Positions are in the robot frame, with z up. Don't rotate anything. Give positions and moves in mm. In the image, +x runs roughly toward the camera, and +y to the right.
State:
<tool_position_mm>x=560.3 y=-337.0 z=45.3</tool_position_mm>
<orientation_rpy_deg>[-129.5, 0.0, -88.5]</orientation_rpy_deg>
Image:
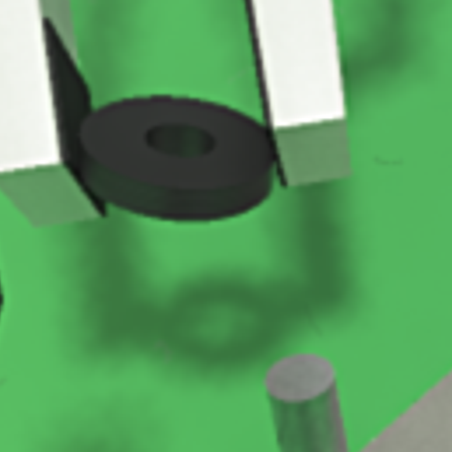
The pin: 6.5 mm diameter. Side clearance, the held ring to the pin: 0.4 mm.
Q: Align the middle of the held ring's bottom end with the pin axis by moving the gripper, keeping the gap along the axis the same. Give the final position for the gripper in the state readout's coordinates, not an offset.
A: x=589.3 y=-326.6 z=45.3
